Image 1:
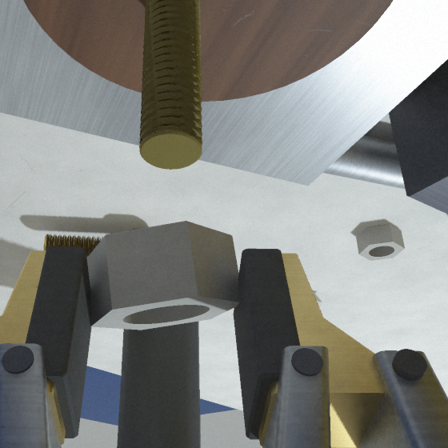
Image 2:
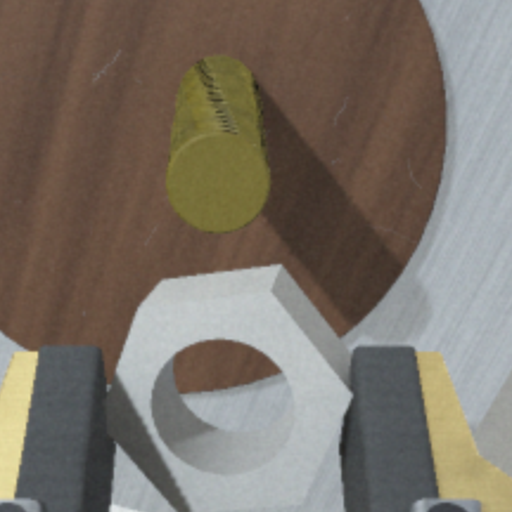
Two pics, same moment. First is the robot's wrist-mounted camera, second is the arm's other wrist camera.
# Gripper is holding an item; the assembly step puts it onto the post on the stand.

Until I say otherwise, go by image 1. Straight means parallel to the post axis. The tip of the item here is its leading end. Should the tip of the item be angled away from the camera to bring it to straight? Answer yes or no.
yes
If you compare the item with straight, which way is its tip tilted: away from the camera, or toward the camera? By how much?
Toward the camera, 10 degrees
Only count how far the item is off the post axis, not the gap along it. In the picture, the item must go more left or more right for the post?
More right
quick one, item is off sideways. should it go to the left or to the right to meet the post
to the right
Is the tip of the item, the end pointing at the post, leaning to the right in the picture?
No
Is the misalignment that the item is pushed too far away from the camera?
No
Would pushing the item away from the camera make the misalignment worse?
No
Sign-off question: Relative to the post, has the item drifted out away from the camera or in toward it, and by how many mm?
In toward the camera, 13.4 mm
